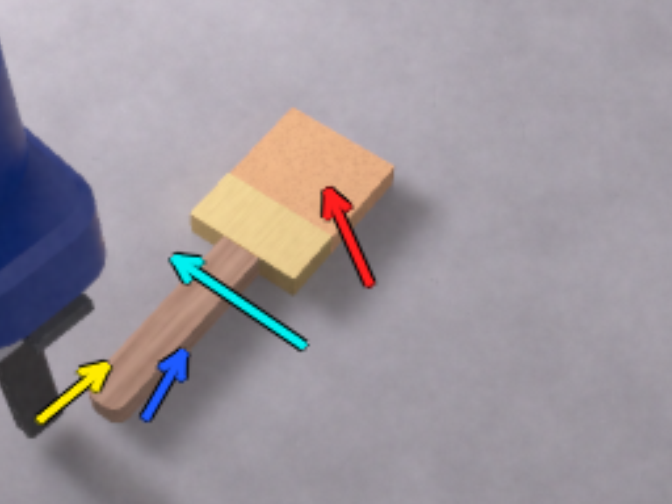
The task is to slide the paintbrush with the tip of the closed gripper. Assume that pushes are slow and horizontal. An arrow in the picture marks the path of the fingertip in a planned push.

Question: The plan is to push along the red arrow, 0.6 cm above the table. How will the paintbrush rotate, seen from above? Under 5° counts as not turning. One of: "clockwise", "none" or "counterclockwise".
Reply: counterclockwise
